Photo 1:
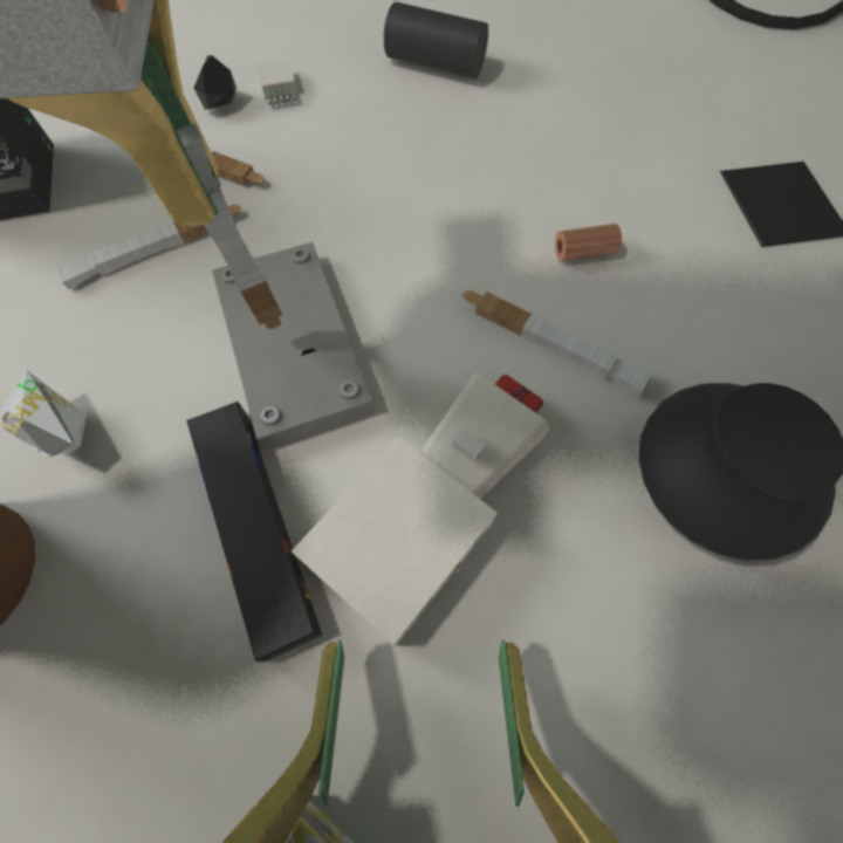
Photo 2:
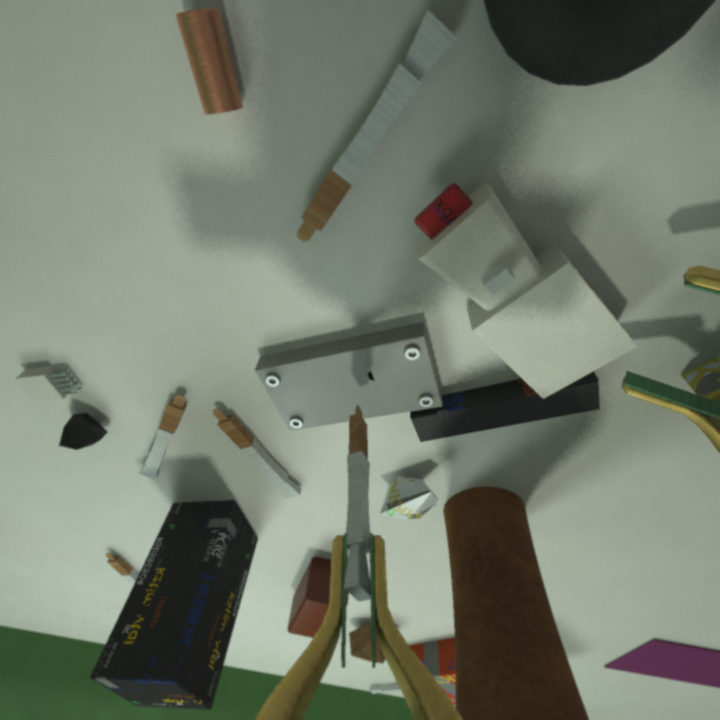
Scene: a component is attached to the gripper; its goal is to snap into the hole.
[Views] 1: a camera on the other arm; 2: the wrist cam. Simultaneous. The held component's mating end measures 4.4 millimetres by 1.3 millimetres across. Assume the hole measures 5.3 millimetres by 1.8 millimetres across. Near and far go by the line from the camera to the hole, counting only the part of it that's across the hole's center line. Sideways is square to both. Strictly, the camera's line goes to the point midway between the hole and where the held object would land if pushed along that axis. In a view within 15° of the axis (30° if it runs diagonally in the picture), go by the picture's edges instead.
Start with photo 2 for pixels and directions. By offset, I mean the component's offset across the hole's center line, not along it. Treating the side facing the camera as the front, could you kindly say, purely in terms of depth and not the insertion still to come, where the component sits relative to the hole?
Behind it
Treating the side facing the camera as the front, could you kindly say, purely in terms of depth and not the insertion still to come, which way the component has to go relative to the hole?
Toward the front
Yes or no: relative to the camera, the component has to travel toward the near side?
Yes
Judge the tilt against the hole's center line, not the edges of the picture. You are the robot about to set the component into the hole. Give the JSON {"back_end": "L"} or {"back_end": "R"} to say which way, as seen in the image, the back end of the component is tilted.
{"back_end": "R"}
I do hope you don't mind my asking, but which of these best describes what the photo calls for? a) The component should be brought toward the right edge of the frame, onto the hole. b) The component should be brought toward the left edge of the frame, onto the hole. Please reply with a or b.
a
